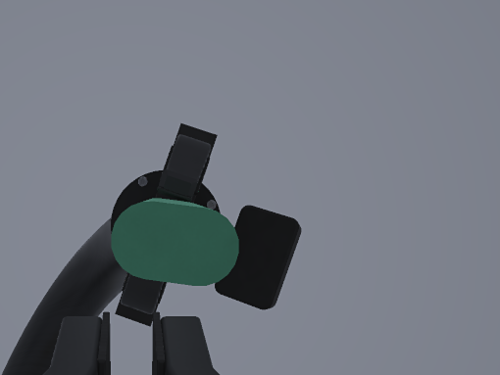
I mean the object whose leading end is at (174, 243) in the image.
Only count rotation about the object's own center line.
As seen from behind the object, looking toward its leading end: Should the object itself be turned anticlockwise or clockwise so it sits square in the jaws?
anticlockwise

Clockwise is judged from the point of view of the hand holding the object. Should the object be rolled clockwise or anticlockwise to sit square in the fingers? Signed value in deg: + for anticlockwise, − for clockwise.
11.5

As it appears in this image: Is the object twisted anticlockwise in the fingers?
yes
